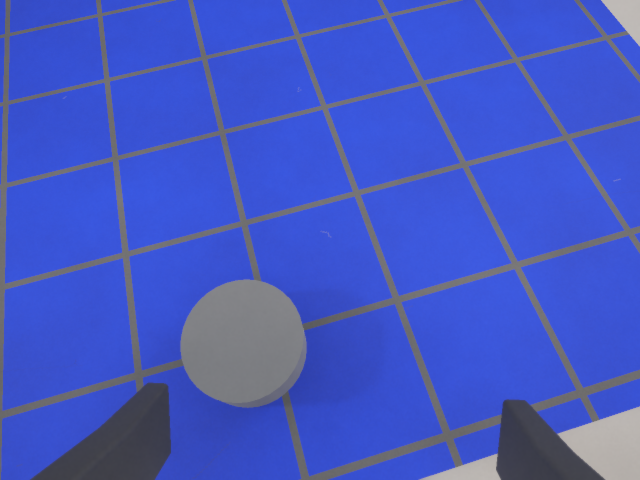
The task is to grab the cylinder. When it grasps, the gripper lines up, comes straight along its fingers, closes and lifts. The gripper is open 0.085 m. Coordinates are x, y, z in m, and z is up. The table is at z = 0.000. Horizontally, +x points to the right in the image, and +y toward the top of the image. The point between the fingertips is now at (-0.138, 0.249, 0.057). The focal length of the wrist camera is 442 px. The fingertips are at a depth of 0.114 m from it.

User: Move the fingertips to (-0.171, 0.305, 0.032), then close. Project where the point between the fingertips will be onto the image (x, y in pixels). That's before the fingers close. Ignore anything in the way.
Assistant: (239, 264)

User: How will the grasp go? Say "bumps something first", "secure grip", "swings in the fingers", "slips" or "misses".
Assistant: misses
